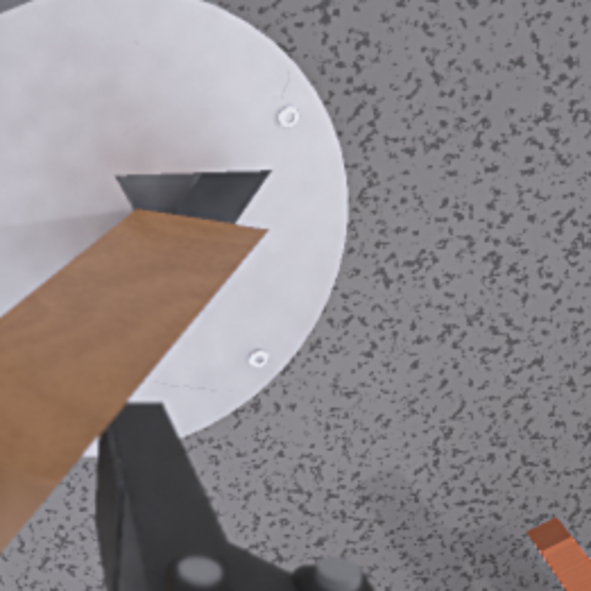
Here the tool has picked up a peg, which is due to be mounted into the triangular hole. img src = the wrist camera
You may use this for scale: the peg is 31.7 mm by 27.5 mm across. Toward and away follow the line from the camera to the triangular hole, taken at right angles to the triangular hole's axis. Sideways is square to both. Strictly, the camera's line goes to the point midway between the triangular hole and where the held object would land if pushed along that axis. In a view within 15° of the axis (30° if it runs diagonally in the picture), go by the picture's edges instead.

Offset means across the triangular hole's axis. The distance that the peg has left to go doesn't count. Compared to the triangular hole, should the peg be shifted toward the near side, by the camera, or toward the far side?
Toward the near side, 6 mm.
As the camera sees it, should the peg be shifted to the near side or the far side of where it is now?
the near side
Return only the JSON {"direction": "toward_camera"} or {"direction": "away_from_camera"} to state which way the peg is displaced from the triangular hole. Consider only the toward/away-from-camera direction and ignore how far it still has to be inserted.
{"direction": "away_from_camera"}
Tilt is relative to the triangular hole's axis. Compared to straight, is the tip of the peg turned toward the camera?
No
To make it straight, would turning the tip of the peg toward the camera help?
Yes
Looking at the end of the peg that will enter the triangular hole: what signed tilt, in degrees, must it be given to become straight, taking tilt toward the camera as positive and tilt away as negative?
16.9°
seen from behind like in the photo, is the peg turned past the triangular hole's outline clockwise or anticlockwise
clockwise
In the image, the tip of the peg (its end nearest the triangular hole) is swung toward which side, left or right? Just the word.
right
